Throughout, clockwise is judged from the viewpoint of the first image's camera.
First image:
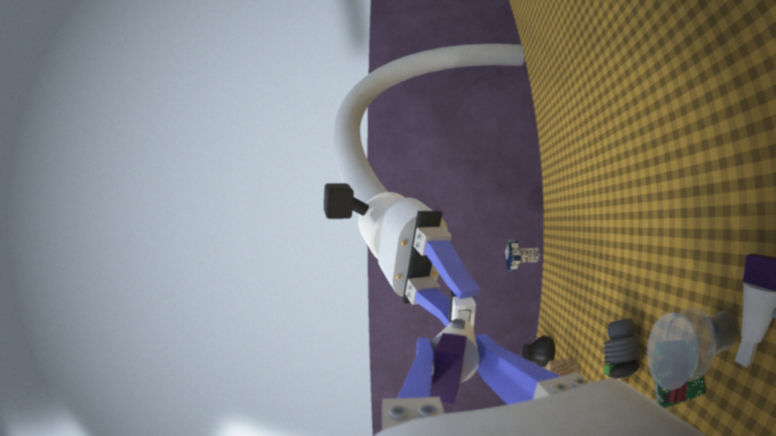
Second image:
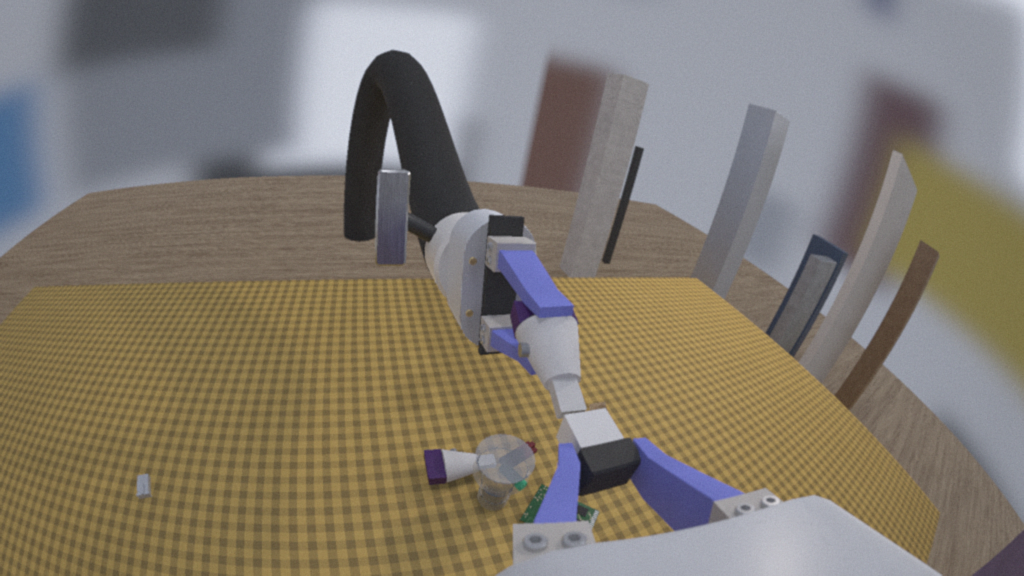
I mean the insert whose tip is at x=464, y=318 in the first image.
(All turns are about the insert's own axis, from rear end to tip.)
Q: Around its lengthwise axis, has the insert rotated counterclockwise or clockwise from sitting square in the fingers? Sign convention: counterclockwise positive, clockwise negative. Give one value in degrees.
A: 1
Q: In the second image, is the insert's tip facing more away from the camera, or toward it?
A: toward
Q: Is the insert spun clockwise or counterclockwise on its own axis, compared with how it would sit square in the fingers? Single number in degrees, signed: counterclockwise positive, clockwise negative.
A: 1
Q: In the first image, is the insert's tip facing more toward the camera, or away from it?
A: away
